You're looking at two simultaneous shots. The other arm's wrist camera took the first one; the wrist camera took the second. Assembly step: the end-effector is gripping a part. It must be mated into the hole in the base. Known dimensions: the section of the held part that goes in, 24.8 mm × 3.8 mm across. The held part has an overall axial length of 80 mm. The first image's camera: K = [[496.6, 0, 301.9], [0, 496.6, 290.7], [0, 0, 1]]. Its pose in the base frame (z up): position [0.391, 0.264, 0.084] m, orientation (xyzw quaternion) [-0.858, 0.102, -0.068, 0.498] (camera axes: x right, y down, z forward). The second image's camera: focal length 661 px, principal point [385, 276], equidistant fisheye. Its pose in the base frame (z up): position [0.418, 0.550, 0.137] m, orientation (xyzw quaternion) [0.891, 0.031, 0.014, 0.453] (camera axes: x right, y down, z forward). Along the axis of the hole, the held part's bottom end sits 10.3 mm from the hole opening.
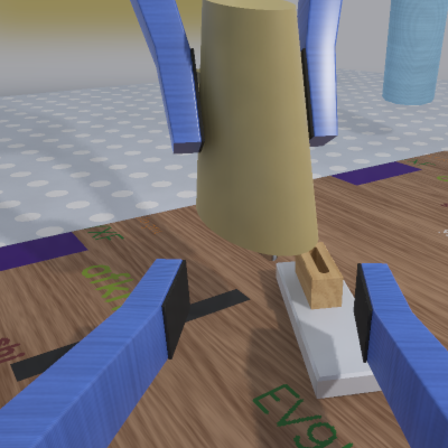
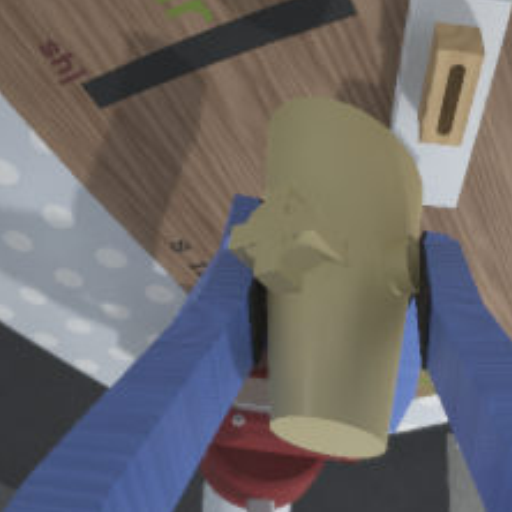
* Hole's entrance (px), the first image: [317, 259]
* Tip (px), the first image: [255, 246]
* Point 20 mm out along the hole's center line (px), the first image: [319, 212]
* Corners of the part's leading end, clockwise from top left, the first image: [234, 235], [241, 232], [278, 258], [270, 261]
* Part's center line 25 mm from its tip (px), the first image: [253, 185]
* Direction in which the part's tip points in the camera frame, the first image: [-0.03, 0.79, 0.61]
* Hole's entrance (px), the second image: [450, 101]
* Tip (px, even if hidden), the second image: [352, 135]
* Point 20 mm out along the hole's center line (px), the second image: [455, 151]
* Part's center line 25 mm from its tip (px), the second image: [345, 213]
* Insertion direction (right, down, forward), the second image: [0.00, -0.81, 0.59]
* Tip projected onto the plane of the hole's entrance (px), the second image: [353, 110]
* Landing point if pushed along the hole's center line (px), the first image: [256, 271]
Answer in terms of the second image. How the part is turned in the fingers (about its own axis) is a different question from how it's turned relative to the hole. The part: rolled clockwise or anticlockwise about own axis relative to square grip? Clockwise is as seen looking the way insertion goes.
Anticlockwise
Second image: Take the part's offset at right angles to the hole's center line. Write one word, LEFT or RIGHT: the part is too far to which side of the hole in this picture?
LEFT
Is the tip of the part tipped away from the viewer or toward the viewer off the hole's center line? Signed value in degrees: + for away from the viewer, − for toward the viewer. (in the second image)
-8
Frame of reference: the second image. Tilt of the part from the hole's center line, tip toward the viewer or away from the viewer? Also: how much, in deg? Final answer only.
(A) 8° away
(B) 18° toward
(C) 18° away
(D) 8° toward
D
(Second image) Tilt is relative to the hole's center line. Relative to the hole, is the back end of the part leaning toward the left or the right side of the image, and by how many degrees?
Toward the left side, 2 degrees
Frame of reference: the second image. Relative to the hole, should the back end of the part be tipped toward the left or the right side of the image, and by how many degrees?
Toward the right side, 2 degrees
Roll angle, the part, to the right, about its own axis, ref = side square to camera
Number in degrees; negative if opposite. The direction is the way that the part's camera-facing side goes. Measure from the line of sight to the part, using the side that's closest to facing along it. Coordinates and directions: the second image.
-28
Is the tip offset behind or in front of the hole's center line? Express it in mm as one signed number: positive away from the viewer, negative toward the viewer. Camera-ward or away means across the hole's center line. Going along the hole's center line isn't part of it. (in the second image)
+2.5
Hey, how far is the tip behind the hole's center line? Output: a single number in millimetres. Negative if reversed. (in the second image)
+2.5
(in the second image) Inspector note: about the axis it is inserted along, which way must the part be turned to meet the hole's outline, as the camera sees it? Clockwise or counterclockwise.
clockwise
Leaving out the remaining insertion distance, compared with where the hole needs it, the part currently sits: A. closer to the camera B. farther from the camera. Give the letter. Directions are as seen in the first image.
A
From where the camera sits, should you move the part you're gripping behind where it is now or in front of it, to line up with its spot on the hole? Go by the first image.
Behind
